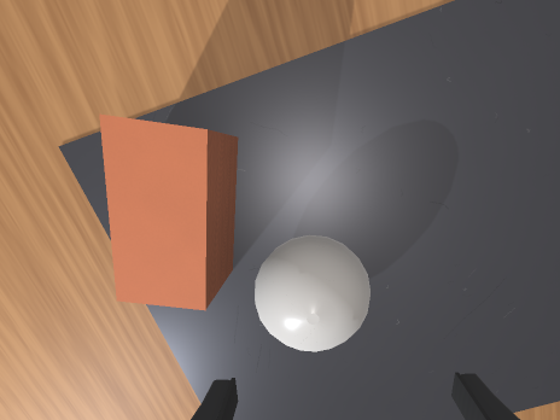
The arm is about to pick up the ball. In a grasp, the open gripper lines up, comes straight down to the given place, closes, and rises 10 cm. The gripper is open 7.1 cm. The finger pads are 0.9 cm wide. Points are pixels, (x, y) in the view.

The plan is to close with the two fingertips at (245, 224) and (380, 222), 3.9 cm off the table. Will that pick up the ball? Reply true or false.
false
